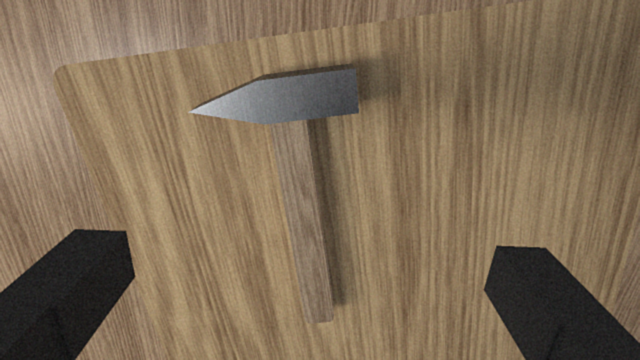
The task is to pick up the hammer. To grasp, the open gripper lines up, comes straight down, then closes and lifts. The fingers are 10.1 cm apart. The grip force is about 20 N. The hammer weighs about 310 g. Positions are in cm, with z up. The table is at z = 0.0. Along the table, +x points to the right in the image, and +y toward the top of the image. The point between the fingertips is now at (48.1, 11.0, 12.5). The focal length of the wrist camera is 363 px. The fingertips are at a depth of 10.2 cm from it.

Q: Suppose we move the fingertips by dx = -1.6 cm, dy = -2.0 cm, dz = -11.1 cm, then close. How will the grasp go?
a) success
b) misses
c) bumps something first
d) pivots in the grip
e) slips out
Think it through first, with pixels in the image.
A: Open fingertips: (202, 170) and (374, 177)
Their height above the table: 1.4 cm
Way in: clear.
The fingers overlap it by 0.3 cm from their tips.
Width at the pads: 2.1 cm
Once gripped, the pads press on it head-on.
Weight: about 310 g
Center of mass: (292, 110), 3.7 cm horizontally from the middle of where it's gripped
The pads can hold that.
Answer: a
